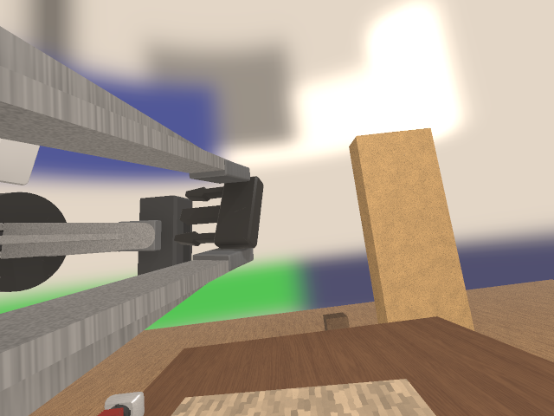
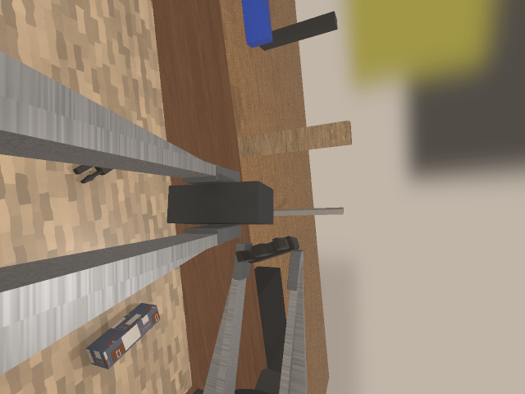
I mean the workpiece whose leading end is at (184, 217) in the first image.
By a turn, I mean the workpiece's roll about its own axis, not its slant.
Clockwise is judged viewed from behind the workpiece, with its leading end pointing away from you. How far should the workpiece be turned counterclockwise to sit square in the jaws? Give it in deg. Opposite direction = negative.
25.4
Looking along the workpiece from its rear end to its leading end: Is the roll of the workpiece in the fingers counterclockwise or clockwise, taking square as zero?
clockwise
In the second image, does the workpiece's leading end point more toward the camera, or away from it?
toward
